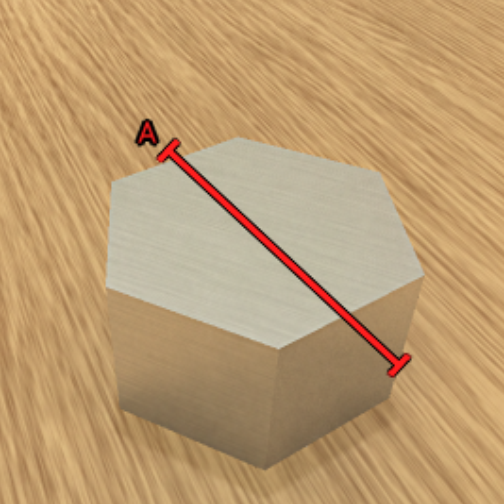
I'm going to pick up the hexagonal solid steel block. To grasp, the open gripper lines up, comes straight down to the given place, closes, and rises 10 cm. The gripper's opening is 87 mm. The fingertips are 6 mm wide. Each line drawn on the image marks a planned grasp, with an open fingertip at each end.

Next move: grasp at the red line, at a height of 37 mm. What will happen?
It's held firmly, and lifts cleanly.
